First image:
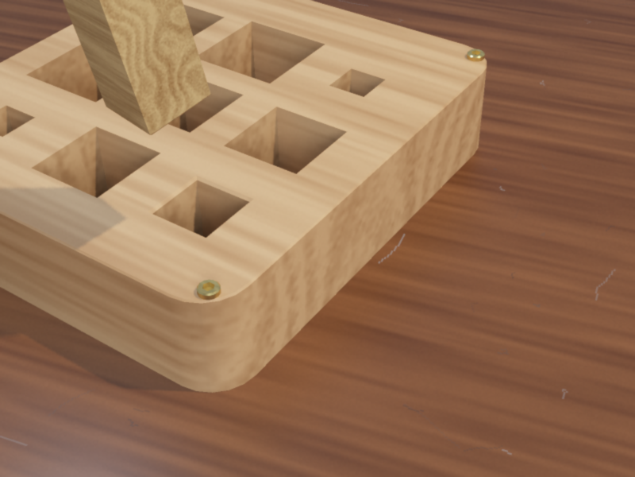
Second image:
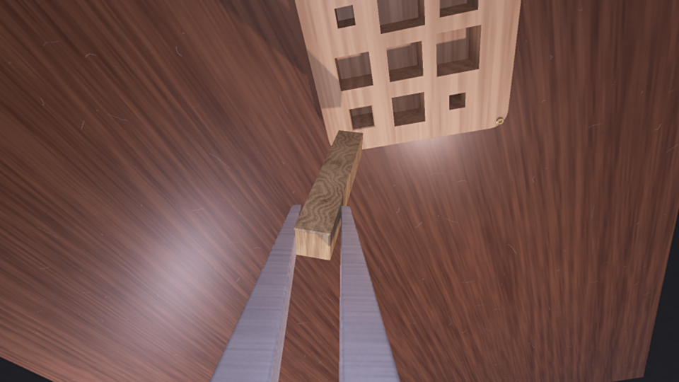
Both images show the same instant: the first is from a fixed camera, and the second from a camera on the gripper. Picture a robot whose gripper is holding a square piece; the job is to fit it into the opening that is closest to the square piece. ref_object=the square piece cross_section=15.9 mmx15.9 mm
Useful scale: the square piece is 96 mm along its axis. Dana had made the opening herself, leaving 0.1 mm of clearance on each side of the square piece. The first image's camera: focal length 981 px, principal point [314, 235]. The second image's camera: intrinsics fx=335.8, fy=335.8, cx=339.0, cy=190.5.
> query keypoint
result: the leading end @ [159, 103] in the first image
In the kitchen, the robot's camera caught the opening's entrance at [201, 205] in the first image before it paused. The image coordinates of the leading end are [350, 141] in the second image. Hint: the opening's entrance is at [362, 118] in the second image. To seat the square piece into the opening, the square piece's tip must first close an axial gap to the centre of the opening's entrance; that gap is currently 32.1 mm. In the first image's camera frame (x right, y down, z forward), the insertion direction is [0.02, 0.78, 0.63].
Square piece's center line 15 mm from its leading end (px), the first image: [137, 43]
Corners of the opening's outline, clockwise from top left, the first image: [151, 211], [196, 177], [249, 199], [205, 235]
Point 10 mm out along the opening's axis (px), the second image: [362, 124]
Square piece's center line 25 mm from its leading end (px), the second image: [343, 161]
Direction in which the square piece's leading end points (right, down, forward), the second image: [0.20, -0.58, 0.79]
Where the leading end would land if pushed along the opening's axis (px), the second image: [349, 120]
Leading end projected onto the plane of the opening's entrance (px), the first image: [175, 225]
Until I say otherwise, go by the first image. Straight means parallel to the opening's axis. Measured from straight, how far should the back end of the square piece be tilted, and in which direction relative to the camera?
5°, away from the camera
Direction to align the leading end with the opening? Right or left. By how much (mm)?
6.3 mm right
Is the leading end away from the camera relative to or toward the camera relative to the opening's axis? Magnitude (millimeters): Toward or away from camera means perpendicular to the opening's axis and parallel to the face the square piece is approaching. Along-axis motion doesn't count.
6.5 mm toward
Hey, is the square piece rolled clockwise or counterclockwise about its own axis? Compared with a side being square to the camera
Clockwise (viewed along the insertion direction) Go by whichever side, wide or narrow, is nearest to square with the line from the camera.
Counterclockwise
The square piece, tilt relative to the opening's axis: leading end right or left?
Right
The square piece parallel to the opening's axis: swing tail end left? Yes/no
No
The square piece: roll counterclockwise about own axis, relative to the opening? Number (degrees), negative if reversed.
-13
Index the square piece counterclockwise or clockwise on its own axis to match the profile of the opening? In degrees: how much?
13° counterclockwise
